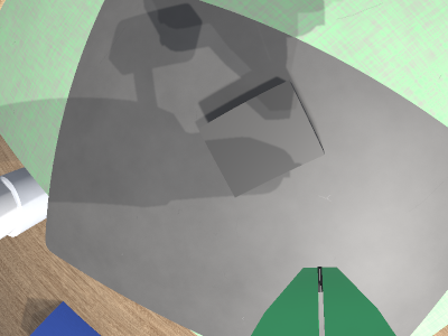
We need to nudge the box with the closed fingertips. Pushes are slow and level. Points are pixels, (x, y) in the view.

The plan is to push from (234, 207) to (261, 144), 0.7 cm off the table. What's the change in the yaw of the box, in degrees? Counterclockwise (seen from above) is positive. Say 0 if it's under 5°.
0
